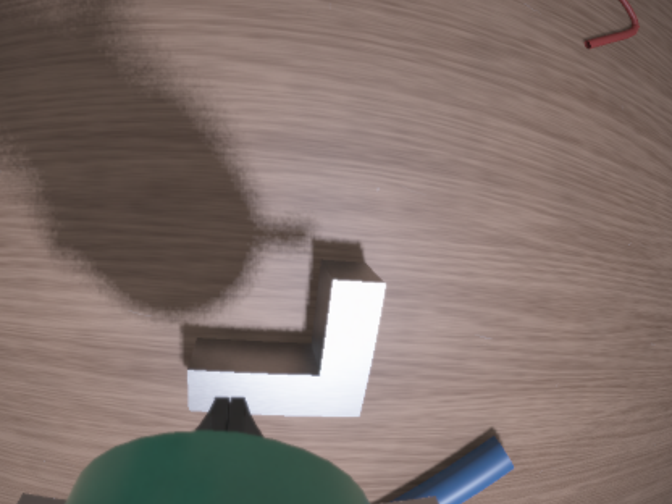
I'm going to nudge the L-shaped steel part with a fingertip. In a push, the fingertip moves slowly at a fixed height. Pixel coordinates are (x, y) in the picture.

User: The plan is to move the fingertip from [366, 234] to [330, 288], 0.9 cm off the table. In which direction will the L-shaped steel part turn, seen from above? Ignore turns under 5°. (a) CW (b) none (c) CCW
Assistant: b
